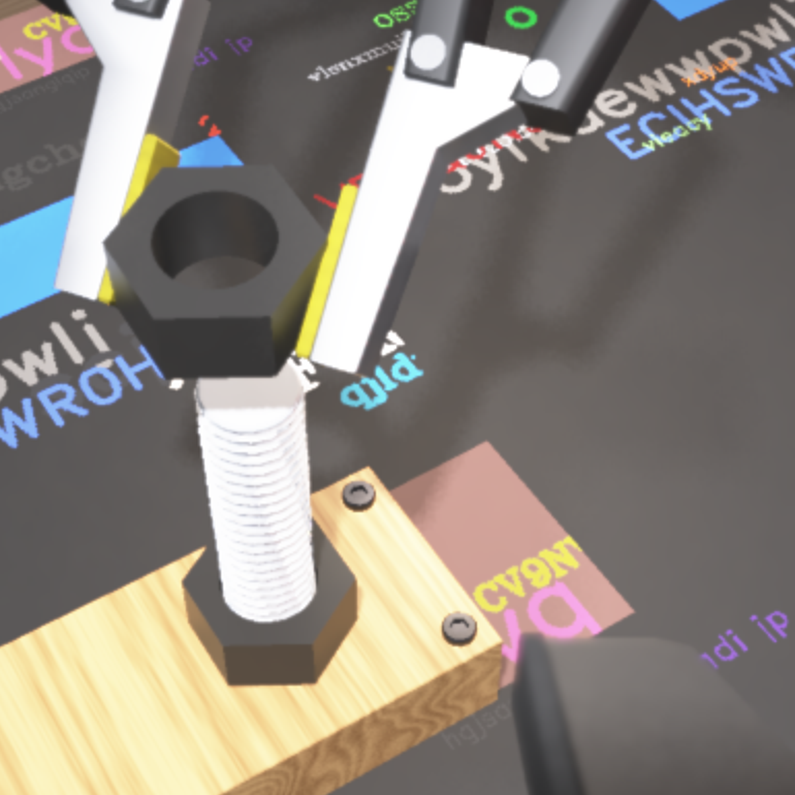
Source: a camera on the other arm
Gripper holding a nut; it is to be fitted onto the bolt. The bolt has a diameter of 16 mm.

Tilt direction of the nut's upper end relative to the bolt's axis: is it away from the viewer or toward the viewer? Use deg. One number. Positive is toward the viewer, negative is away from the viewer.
+5
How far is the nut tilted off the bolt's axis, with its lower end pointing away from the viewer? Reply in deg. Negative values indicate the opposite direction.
+5
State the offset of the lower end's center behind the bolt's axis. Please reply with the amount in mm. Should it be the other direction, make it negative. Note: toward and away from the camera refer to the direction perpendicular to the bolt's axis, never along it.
+1.3
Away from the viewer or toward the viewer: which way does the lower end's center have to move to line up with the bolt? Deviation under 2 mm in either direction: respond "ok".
ok
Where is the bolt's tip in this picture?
[248, 387]
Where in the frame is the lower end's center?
[223, 303]
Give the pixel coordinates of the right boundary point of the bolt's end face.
[298, 382]
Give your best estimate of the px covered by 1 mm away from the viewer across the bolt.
5.3
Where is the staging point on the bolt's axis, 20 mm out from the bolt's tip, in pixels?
[239, 292]
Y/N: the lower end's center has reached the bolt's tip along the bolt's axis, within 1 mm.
no
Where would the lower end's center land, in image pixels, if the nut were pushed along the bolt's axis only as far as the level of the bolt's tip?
[232, 382]
